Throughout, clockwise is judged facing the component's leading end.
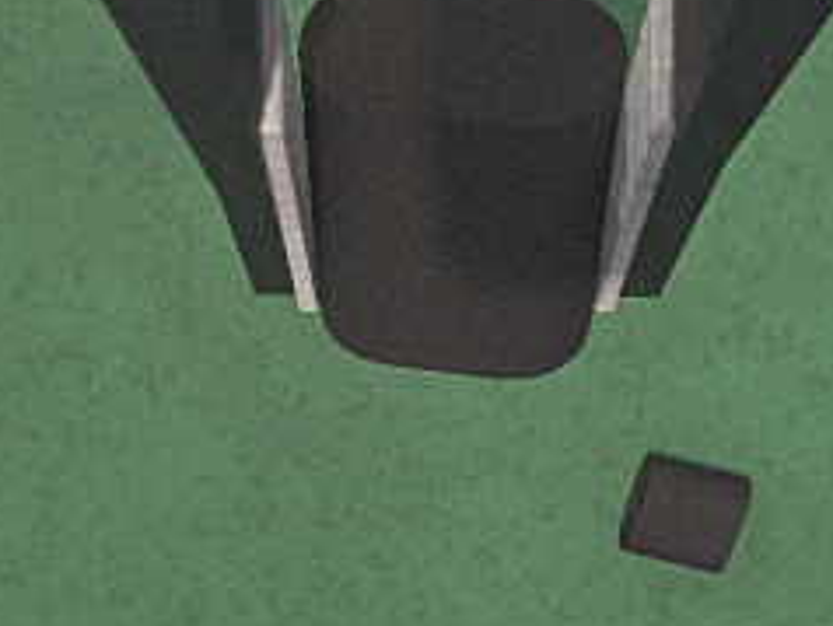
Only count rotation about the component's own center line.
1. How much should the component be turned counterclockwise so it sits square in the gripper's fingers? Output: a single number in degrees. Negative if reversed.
-10
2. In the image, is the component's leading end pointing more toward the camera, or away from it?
Away
